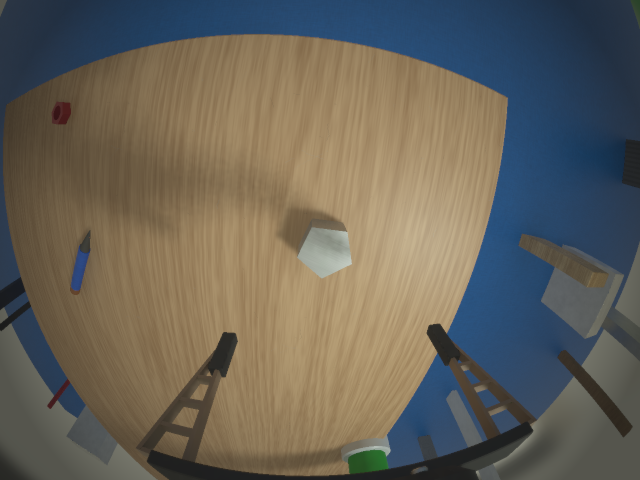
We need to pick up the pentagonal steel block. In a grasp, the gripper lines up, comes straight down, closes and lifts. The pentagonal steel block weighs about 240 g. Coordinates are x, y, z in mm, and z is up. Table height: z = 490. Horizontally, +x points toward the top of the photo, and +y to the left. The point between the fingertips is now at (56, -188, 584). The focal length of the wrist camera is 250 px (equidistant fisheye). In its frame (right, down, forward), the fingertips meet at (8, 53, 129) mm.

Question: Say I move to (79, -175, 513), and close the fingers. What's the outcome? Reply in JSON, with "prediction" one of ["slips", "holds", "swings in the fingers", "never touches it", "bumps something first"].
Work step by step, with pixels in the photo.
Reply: Open fingertips: (241, 252) and (382, 249)
Their height above the table: 23 mm
Way in: clear.
The fingers overlap it by 4 mm from their tips.
Width at the pads: 39 mm
Once gripped, the pads press on it about 15° from head-on.
Weight: about 240 g
Center of mass: (325, 246), 2 mm horizontally from the middle of where it's gripped
The pads can hold that.
Answer: {"prediction": "holds"}
